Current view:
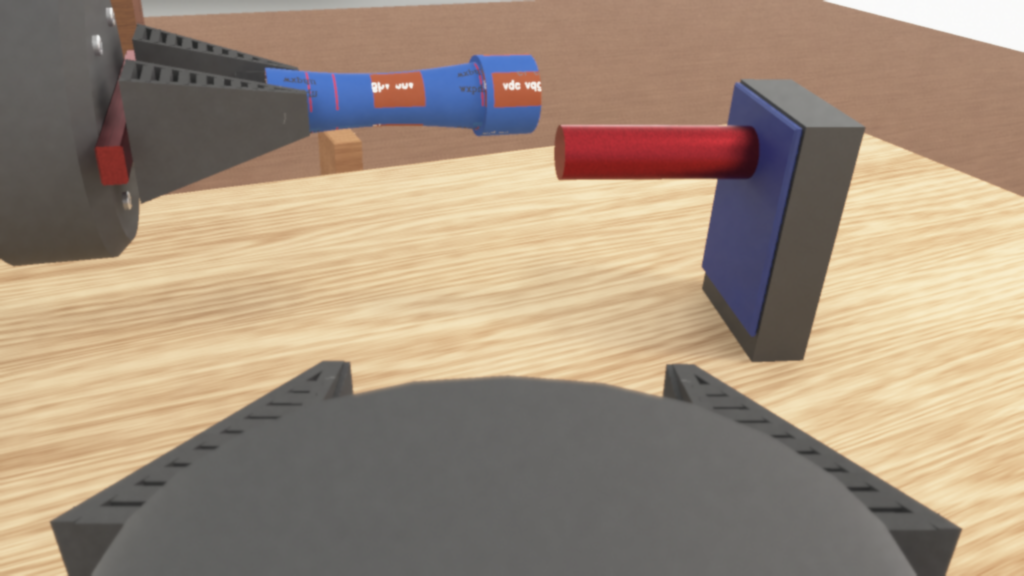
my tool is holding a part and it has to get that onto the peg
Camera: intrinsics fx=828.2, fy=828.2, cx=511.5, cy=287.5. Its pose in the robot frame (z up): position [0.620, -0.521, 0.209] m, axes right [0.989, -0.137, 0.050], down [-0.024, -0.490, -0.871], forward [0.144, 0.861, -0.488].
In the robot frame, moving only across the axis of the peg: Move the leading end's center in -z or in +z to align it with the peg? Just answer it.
-z

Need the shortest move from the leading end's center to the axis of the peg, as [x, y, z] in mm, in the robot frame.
[0.0, -0.4, -19.8]

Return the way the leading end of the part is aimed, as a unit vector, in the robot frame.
[0.99, 0.17, 0.00]

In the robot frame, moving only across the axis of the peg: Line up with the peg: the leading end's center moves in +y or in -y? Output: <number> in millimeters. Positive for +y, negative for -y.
-0.4

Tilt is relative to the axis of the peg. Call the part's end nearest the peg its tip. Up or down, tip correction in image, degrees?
Down 2.9°

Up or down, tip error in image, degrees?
Up 2.9°

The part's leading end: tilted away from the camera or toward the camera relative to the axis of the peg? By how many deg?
away, 9.3°

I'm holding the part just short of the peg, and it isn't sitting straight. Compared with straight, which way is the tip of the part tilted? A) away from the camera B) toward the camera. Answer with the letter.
A

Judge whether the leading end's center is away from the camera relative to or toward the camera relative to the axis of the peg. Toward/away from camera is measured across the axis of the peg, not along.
toward

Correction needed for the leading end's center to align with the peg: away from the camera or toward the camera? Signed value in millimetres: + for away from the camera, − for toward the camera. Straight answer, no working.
5.8
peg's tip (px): (559, 152)
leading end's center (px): (528, 94)
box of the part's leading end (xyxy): [516, 53, 541, 133]
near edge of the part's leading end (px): (541, 92)
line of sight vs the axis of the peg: 78.4°
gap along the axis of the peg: 11.6 mm
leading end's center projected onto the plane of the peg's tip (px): (563, 94)
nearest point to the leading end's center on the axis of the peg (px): (525, 152)
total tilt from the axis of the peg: 9.7°
